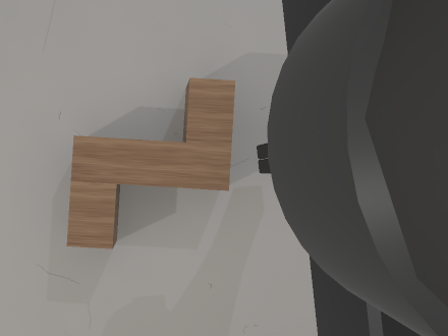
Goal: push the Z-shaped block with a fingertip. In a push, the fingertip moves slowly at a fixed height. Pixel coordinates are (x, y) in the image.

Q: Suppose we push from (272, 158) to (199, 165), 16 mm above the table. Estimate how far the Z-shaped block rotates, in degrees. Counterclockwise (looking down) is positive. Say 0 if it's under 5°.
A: 0
